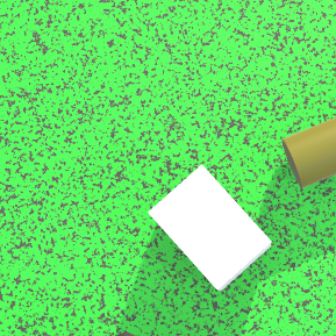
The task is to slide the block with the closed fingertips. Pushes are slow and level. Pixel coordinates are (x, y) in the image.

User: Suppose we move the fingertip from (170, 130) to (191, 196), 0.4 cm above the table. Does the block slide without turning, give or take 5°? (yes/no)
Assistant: yes
